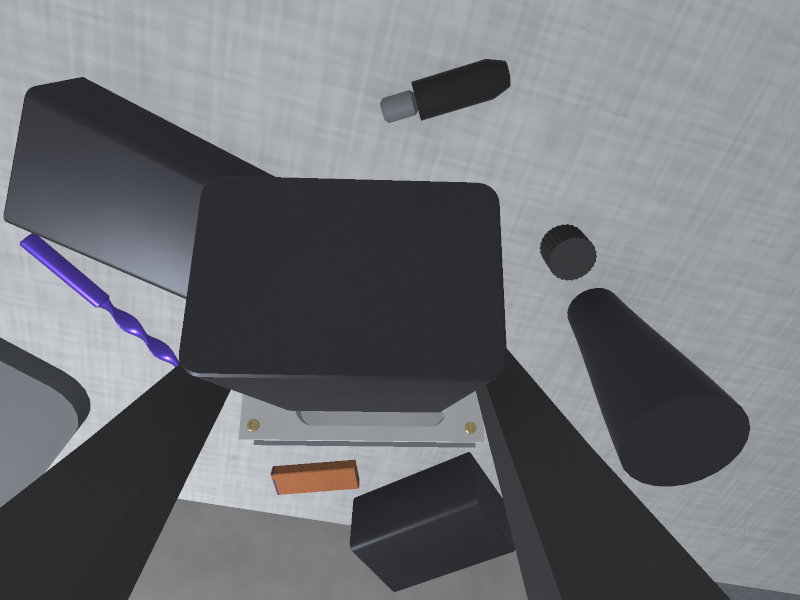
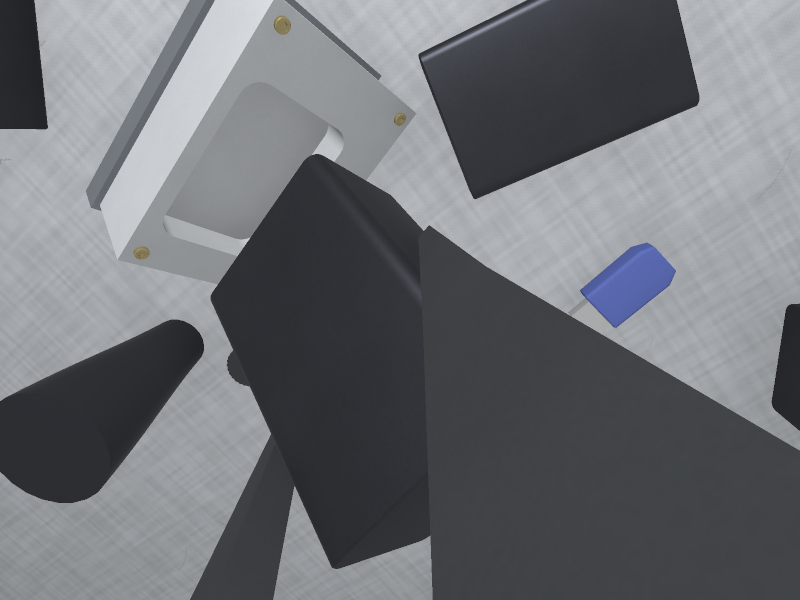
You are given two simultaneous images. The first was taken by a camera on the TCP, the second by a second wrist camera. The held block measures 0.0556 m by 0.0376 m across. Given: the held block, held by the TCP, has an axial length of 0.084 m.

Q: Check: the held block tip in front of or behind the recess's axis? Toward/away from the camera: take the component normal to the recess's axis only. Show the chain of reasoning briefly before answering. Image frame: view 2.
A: Tip at [305, 247], recess at [257, 182]
Gap along the axis ≈ 39.9 mm
Pushed straight in, it lands at [259, 179]
Its miss has a component of 1.6 px toward the viewer
Scale that way ≈ 2.41 px/mm
Offset = 1.6 / 2.41 = 0.7 mm
Answer: In front
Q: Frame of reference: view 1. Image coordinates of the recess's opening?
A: [372, 371]
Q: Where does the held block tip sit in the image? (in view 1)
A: [365, 355]
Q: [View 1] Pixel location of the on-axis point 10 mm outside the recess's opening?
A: [371, 368]
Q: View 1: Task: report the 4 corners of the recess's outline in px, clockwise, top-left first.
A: [301, 319], [445, 322], [447, 427], [294, 425]
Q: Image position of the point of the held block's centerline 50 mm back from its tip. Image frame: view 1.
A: [358, 318]
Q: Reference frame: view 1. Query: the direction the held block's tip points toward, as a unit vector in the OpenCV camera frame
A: [-0.03, 0.28, 0.96]
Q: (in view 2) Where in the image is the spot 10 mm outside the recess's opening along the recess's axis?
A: [267, 198]
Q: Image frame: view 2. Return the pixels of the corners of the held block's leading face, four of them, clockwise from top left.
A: [311, 150], [395, 199], [300, 320], [206, 300]
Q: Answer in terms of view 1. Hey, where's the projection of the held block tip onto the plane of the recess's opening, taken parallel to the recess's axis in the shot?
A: [369, 372]
